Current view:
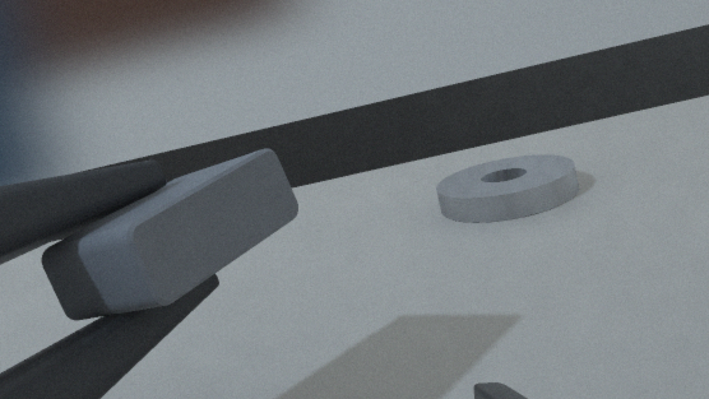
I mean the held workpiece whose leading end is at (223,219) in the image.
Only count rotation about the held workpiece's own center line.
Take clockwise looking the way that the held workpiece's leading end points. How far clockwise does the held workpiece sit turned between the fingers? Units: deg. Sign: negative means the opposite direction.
4
